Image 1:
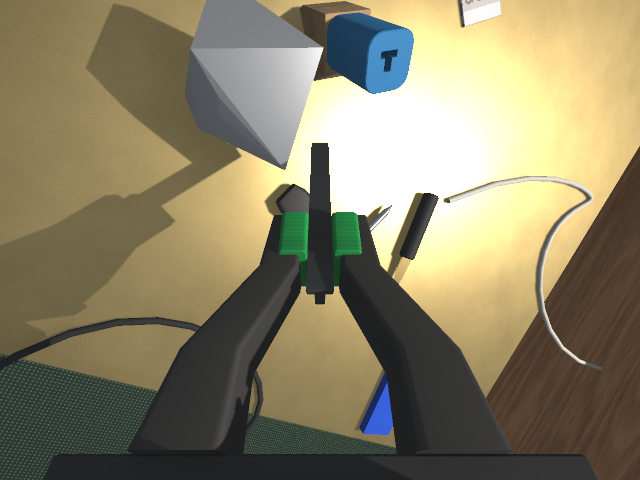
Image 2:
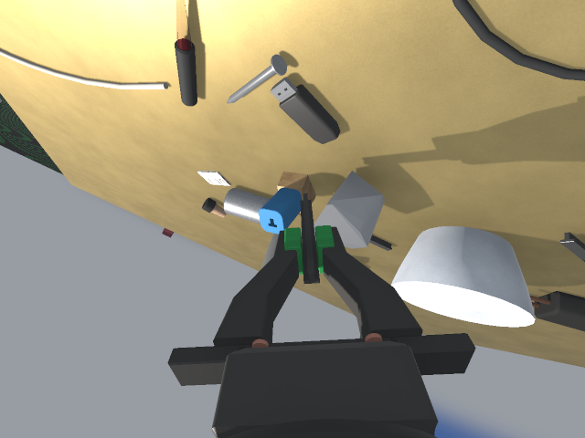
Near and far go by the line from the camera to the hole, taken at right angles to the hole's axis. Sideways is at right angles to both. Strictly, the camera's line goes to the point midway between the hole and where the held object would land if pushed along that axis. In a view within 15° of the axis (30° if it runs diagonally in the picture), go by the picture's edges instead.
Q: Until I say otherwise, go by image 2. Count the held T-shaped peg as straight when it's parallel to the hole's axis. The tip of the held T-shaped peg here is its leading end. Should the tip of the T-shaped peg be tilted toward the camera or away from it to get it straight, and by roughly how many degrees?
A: Toward the camera, 18.2°
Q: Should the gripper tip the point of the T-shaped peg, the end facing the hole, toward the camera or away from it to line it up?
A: Toward the camera
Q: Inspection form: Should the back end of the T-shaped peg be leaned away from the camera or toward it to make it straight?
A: The back end should be leaned 18.2° away from the camera.
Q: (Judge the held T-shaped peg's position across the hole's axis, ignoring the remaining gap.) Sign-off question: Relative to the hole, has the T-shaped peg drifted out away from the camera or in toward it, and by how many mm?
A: In toward the camera, 44 mm
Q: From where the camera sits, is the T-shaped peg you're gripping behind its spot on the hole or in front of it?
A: In front
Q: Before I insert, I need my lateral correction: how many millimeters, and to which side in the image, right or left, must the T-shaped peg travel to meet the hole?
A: 7 mm, left
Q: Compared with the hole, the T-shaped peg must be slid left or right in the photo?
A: Left
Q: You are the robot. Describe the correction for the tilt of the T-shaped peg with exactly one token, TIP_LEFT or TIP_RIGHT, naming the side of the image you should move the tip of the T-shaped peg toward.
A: TIP_RIGHT
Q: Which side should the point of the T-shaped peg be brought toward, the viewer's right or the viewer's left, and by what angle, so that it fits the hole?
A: The viewer's right, 18.9°
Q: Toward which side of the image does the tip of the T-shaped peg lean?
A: Left
